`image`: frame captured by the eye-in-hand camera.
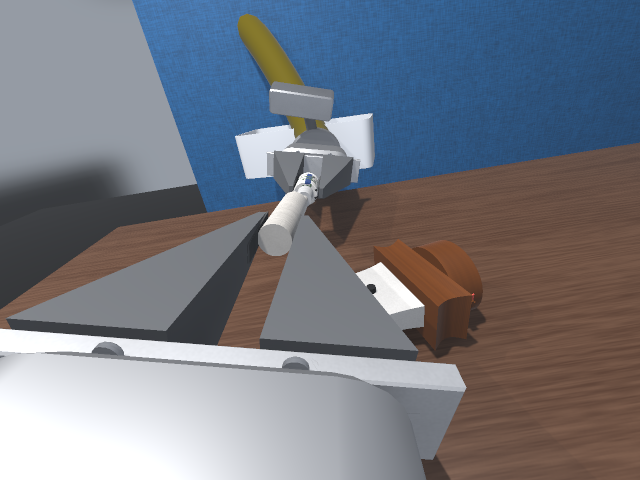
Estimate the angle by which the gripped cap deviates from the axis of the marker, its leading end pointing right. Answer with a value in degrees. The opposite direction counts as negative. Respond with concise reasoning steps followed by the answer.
Leading end at (294, 203)
50 mm back along its center line: (277, 235)
If it were straight, that would be at (282, 235)
The difference has a component of 5.2 px left
At about 2.14 px/mm, that's 5.2 / 2.14 = 2.4 mm
Its rear end leans asin(2.4 / 50) = 3° that way, so its leading end points right
=> 3
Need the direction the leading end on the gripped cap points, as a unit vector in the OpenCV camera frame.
[0.08, -0.42, 0.90]
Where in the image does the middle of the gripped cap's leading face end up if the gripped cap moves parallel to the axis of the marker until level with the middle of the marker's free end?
(294, 203)
